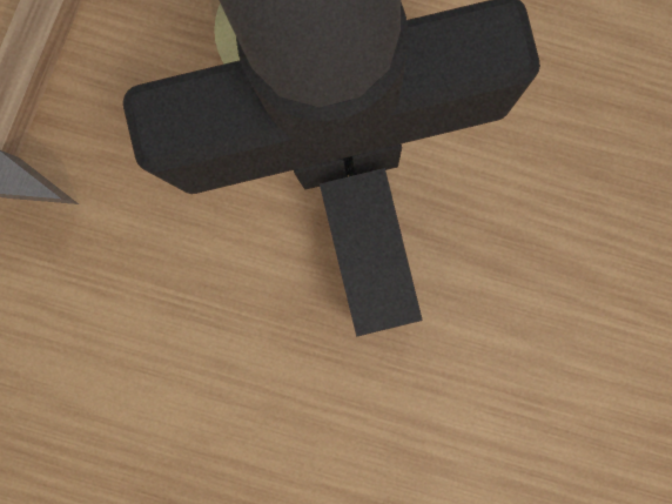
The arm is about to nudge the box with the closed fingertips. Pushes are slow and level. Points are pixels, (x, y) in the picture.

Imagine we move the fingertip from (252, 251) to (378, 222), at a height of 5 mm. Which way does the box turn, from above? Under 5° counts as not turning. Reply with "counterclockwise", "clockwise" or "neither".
clockwise
